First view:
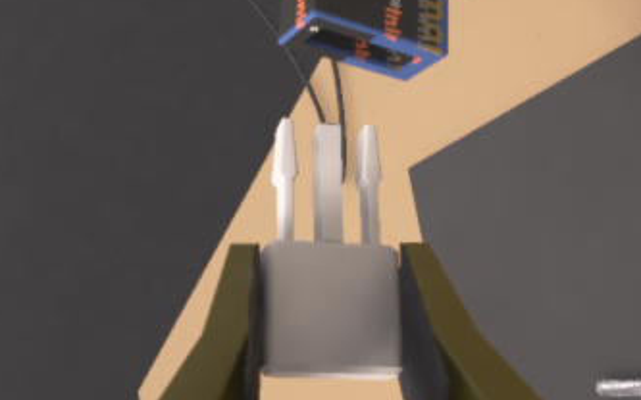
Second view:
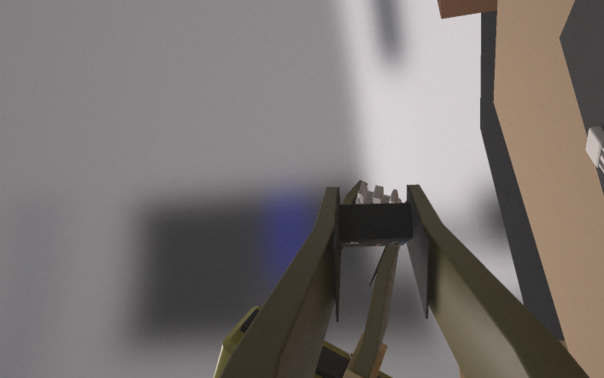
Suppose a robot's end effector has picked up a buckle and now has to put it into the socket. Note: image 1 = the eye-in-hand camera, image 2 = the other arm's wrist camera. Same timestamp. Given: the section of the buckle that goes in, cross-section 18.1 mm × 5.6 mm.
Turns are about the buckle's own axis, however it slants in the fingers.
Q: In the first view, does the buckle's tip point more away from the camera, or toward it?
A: Away

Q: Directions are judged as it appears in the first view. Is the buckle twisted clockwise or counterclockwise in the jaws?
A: Clockwise
